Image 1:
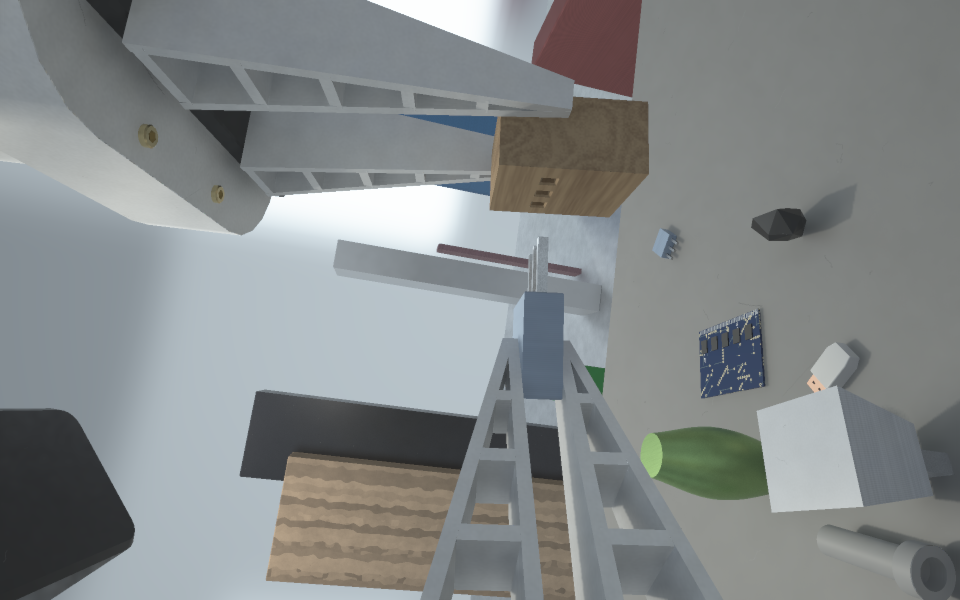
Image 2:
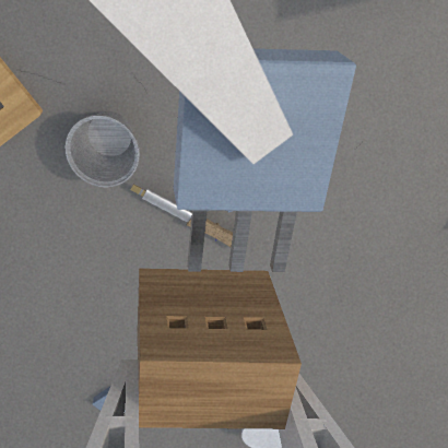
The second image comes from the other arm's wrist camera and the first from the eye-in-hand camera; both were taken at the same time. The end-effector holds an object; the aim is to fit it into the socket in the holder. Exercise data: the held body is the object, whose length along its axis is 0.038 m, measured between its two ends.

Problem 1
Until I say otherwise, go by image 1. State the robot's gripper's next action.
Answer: Shift the object 1.0 mm right and 2.1 mm closer to the camera. Then slide it straight in.
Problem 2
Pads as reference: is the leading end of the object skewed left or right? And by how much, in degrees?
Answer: 0 degrees
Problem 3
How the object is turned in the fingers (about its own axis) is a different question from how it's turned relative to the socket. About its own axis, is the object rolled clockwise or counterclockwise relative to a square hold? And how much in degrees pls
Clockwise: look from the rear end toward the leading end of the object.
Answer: 0 degrees
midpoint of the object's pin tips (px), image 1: [537, 247]
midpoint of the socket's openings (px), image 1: [543, 194]
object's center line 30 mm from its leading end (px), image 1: [534, 366]
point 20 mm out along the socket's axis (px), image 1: [541, 271]
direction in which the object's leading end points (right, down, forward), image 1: [0.04, -0.98, 0.17]
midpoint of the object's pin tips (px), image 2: [235, 268]
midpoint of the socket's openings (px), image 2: [216, 322]
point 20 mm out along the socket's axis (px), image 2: [227, 235]
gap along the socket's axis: 13.3 mm
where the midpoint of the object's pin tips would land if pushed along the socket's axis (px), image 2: [227, 324]
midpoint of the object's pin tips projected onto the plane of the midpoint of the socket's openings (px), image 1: [539, 197]
